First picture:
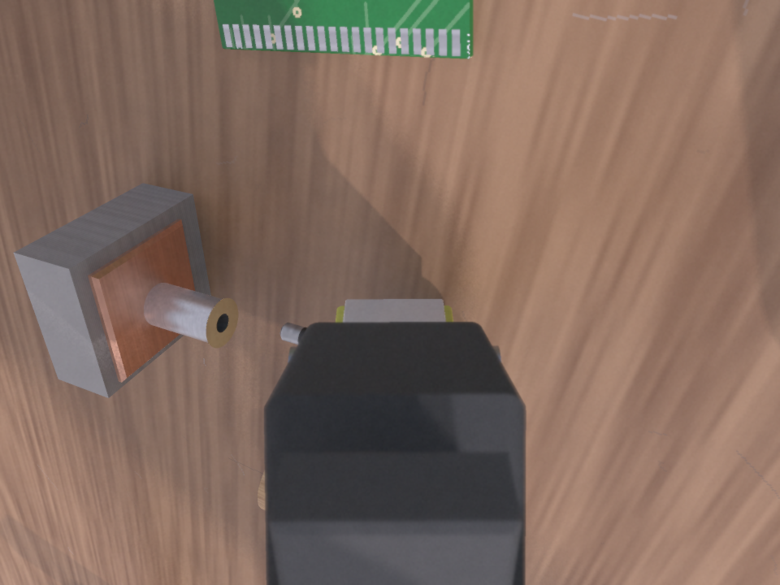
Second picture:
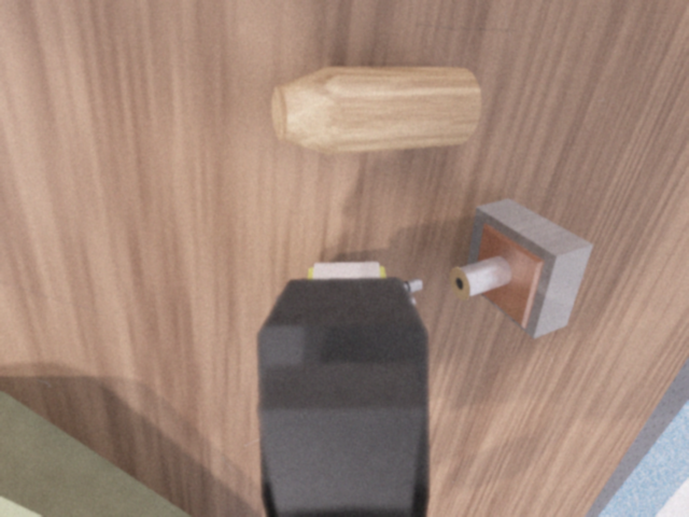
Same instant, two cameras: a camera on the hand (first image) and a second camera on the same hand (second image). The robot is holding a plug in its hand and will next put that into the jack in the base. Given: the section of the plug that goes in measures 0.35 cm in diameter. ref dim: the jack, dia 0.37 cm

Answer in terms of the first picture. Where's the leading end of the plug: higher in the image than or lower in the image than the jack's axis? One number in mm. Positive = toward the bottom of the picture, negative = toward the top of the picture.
-1.9
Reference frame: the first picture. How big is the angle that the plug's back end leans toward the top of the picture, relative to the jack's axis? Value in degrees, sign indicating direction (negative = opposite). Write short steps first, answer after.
Tip at (283, 330)
10 mm back along its center line: (330, 344)
If it were straight, that would be at (330, 344)
The difference has a component of 0.2 px toward the bottom of the picture
At about 5.54 px/mm, that's 0.2 / 5.54 = 0.0 mm
Its back end leans asin(0.0 / 10) = 0° that way
Answer: 0
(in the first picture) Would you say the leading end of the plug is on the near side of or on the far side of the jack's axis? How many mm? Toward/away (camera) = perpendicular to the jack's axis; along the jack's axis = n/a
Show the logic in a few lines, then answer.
The first picture: tip at (283, 330), jack at (222, 323)
The second picture: tip at (420, 283), jack at (459, 283)
Let g be the gap along the axis, d the offset away from the first picture's camera, and s the offset downward in the first picture
s ≈ -1.9 mm
In the first picture it looks 11.0 mm out along the axis: 0.83 g + 0.55 d = 11.0
In the second picture it looks -3.5 mm across the axis (down is positive): -1.0 d - 0.07 s = -3.5
Solving: g = 10.8 mm, d = 3.6 mm
Answer: Far side, 3.6 mm
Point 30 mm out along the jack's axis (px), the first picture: (365, 366)
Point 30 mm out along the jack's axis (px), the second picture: (366, 313)
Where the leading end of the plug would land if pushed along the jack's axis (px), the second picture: (451, 273)
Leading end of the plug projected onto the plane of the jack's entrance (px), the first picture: (236, 316)
